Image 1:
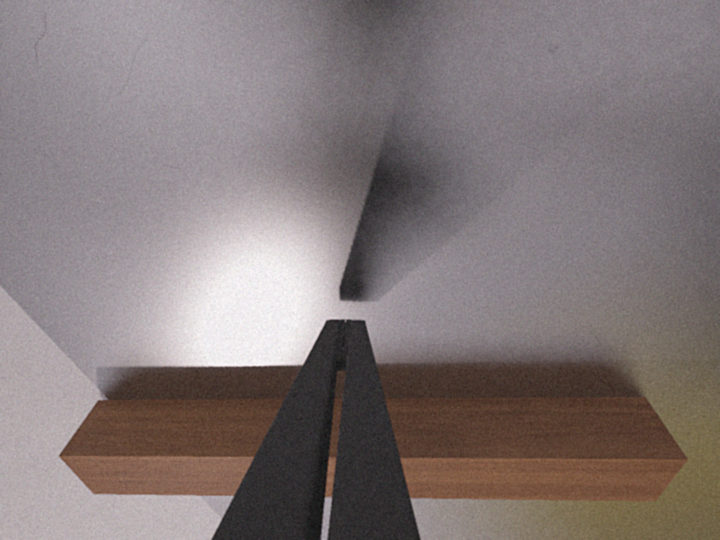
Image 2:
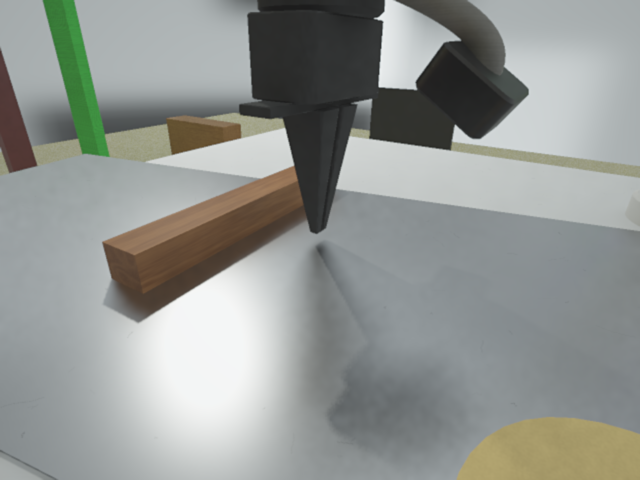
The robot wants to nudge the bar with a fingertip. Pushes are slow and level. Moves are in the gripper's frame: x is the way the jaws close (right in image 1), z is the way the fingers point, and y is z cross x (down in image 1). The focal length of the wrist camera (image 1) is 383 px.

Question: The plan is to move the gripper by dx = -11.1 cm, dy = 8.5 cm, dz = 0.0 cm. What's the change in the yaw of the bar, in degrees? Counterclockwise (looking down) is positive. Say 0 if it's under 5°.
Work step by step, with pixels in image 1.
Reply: The push goes from [346, 323] to [121, 453].
In image 1, it goes mostly left.
The center of mass is at [359, 447]. Projected to the push's height, it's at [359, 434].
The push's line passes above the center of mass.
Pushing left, above the center of mass, turns it counterclockwise.
Answer: 13
